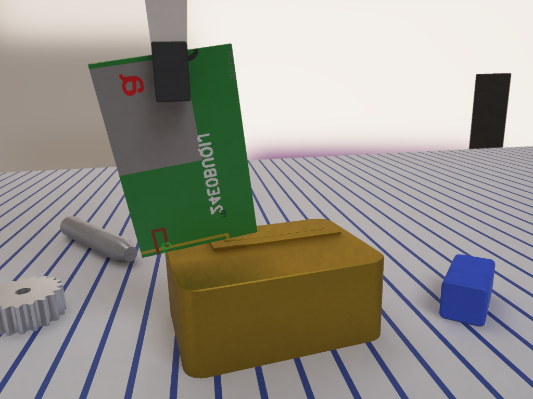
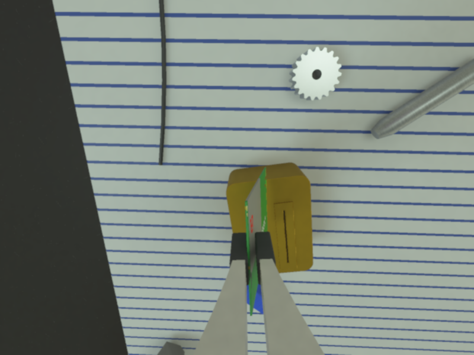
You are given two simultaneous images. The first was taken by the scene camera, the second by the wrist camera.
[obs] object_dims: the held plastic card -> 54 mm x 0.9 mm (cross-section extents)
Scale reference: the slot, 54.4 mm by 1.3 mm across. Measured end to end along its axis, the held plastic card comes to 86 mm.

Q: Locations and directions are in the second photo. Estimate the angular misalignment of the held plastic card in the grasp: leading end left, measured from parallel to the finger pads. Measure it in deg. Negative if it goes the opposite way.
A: -10

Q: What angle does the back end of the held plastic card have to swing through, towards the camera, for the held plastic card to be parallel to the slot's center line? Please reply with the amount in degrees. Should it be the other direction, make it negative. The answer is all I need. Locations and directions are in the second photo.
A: -10

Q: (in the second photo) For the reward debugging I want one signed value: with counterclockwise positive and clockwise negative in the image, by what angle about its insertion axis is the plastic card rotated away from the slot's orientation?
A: -4°

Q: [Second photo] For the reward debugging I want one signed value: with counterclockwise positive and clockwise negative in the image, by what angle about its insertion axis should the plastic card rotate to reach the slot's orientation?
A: 4°

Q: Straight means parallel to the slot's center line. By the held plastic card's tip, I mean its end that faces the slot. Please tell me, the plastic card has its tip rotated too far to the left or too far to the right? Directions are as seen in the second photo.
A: Too far to the right.

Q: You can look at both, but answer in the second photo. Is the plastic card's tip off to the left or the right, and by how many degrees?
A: The right, 8°

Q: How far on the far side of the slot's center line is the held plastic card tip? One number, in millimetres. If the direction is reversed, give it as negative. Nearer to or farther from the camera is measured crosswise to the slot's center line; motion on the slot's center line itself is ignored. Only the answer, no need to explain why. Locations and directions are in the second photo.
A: -43

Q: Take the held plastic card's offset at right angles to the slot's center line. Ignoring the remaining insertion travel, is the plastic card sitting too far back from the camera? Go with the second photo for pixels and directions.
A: No.

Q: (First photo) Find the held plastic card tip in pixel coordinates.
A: (201, 244)

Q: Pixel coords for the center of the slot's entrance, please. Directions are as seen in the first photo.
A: (275, 234)

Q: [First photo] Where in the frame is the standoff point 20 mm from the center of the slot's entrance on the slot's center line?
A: (274, 197)

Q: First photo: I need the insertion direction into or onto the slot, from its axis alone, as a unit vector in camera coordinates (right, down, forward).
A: [0.02, 0.97, 0.26]

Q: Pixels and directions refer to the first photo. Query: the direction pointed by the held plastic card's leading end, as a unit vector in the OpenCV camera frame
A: [0.11, 0.89, 0.45]

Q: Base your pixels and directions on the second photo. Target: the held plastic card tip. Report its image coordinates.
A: (266, 200)

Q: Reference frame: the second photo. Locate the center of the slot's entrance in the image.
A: (286, 238)

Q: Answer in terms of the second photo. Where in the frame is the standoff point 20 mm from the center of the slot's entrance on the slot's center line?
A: (290, 253)

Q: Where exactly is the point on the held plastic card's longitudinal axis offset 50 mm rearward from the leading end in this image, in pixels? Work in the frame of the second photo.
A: (258, 226)

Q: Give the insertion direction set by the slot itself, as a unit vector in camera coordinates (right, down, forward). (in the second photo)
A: [0.03, -0.33, 0.94]

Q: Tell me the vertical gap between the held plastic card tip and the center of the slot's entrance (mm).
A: 5 mm

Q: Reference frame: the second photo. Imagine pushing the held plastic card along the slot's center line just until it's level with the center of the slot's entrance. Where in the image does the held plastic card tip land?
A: (265, 197)

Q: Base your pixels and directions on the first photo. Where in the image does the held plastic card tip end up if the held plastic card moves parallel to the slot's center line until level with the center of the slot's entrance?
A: (201, 254)
